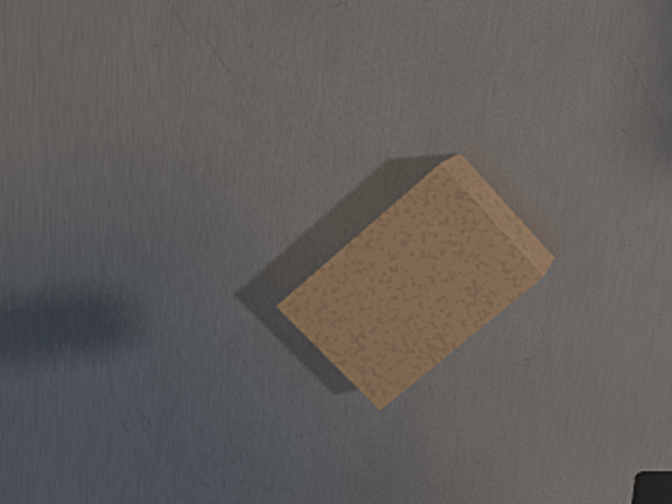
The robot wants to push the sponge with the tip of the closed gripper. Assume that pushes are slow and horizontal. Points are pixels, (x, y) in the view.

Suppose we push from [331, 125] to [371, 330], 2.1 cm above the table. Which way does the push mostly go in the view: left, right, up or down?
down

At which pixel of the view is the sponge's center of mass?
[420, 281]

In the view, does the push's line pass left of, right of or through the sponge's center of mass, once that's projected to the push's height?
Left of it

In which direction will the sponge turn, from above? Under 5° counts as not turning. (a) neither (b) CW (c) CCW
c
